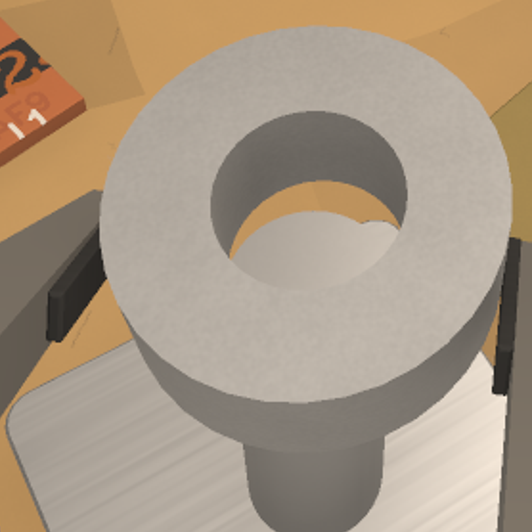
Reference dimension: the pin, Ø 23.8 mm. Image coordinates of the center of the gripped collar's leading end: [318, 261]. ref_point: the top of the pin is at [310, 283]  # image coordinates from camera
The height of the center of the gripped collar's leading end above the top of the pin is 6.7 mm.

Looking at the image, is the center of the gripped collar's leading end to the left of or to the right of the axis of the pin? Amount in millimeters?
Right, 1.2 mm
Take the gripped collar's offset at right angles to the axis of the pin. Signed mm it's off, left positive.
-1.2 mm
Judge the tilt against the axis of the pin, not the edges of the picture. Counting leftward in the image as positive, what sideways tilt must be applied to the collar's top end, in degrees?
-2.7°
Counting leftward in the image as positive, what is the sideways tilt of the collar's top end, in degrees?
2.7°
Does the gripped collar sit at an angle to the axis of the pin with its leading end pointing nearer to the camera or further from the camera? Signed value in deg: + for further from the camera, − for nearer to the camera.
7.0
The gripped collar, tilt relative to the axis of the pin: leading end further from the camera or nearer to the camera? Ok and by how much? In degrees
Further, 7.0°
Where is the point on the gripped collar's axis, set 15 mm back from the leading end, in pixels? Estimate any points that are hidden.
[312, 215]
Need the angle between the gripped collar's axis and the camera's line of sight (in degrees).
23.3°
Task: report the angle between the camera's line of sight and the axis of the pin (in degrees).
29.3°
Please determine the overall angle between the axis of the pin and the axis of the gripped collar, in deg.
7.5°
